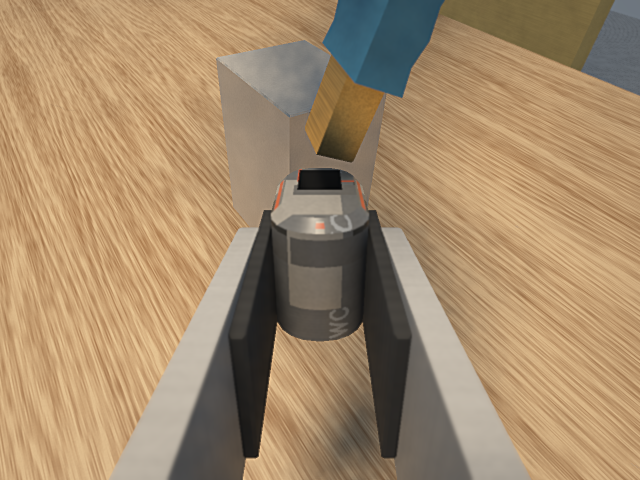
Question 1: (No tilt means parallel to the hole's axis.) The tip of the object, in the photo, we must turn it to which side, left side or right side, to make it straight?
right

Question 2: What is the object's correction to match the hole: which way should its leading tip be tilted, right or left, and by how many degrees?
Right, 20 degrees

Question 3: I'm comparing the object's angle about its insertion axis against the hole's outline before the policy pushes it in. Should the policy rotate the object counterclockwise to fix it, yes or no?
No.

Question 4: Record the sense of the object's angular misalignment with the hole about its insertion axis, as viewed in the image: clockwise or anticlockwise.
anticlockwise

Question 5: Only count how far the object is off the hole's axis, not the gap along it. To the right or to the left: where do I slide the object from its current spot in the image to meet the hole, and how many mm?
To the left, 1.5 mm

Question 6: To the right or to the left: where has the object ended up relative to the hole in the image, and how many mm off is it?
To the right, 1.5 mm

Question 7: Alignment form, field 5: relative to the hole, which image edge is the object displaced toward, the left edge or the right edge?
Right edge

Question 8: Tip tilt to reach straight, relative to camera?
8° toward the camera.

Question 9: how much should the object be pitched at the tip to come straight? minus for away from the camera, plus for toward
+8°

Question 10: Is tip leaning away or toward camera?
away

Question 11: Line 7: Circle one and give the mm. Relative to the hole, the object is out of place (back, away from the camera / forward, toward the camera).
Back, away from the camera, 2.9 mm
